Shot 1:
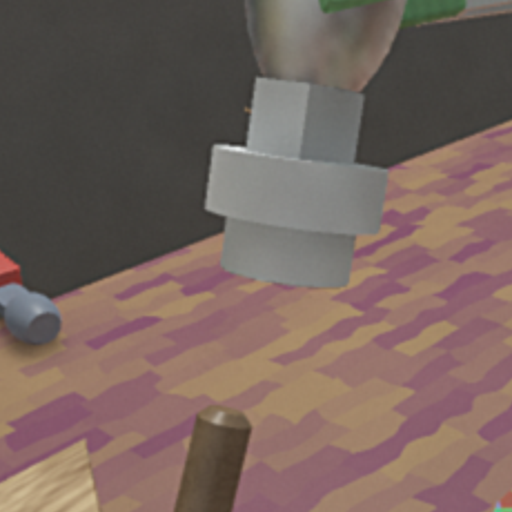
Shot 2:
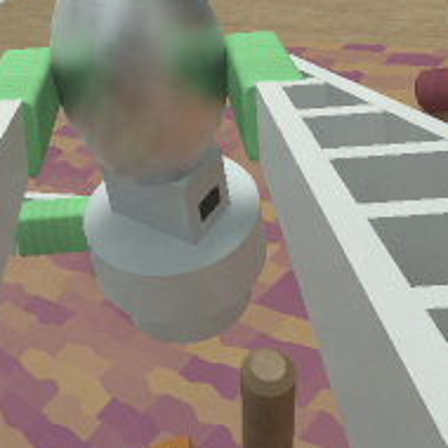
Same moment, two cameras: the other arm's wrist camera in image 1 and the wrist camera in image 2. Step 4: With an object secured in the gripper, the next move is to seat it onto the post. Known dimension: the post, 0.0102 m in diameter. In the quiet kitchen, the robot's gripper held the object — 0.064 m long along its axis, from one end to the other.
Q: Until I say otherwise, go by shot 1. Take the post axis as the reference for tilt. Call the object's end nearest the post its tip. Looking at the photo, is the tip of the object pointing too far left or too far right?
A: It's pointing too far right.

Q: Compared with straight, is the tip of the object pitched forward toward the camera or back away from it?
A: The tip is pitched back away from the camera.

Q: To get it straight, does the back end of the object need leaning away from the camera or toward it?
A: Away from the camera

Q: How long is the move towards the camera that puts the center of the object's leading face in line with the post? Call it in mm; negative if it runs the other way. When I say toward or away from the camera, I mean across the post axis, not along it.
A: -13.5
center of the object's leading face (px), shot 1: (284, 275)
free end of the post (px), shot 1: (227, 409)
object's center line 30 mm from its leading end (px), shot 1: (311, 89)
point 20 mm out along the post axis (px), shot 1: (253, 300)
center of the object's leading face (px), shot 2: (189, 293)
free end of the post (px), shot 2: (268, 365)
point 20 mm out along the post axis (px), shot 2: (268, 296)
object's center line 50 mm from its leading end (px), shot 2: (136, 48)
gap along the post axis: 26.1 mm
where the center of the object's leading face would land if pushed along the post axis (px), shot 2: (194, 384)
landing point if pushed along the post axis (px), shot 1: (247, 429)
